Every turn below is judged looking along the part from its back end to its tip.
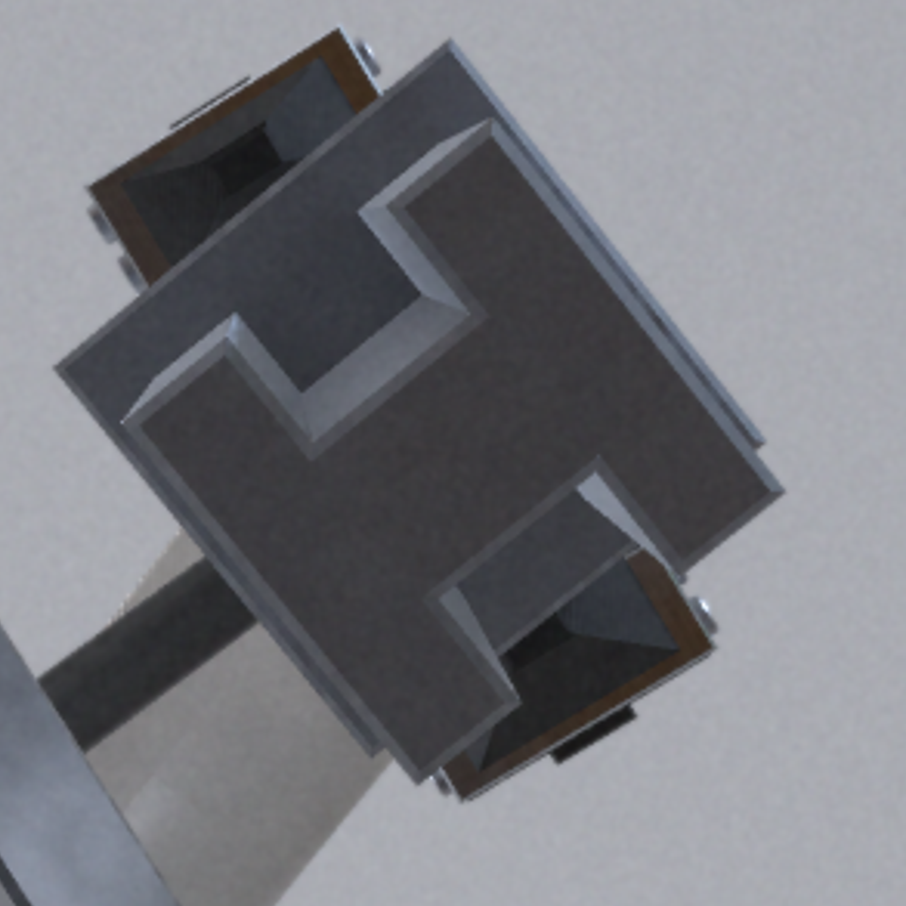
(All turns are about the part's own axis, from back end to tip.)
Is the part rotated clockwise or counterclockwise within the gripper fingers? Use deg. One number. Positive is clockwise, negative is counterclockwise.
7
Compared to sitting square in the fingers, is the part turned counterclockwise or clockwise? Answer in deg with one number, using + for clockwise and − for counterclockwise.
7
